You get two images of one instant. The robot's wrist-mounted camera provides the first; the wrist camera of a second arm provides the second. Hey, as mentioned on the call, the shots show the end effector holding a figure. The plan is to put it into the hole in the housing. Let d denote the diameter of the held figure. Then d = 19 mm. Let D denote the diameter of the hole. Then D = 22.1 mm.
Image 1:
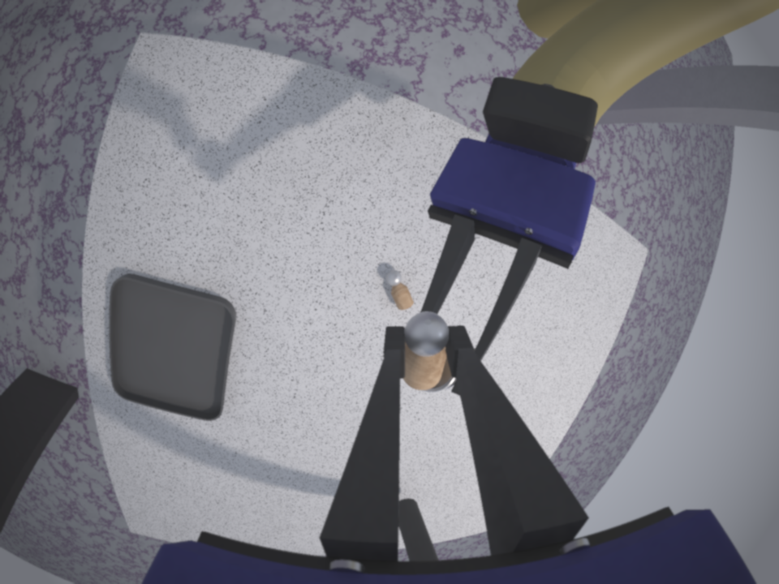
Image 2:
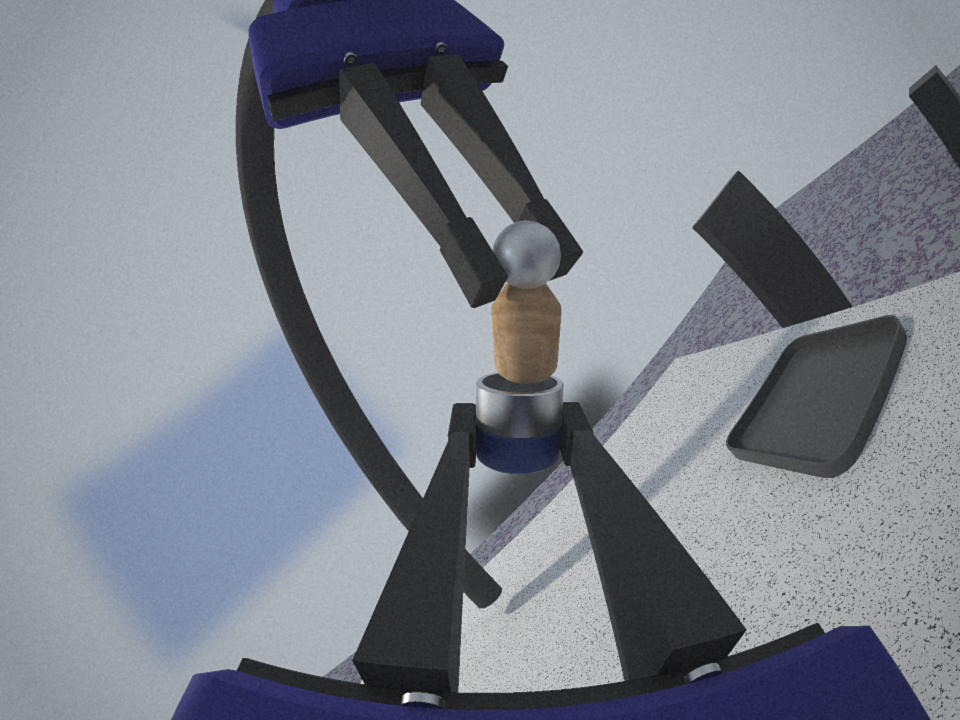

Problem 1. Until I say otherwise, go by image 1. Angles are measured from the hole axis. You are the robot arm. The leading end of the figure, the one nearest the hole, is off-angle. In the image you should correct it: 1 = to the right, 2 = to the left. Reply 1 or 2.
1

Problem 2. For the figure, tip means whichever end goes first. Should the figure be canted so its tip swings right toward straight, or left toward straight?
Right

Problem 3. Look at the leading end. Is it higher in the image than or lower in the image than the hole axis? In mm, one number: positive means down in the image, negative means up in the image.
2.9

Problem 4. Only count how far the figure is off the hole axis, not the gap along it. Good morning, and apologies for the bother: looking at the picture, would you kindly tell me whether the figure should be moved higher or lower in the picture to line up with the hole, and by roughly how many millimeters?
Higher, by 2.9 mm

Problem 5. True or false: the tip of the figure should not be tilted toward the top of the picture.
False

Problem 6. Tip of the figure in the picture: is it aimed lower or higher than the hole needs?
lower

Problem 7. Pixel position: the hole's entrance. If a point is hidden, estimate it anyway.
(431, 365)

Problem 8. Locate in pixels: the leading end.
(421, 372)

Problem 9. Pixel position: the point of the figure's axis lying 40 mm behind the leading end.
(427, 327)

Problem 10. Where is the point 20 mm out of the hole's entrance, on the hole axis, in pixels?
(422, 364)

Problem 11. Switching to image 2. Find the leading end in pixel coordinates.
(525, 362)

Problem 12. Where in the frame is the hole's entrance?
(519, 381)

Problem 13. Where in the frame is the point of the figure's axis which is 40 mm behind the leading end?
(526, 238)

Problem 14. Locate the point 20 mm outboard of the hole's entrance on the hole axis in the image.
(521, 312)

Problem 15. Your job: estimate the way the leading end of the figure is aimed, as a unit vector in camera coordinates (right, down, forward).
[0.06, 0.76, 0.65]

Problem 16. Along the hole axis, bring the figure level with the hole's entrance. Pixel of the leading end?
(525, 377)

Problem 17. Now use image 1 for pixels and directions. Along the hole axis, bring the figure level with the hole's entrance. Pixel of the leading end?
(423, 372)
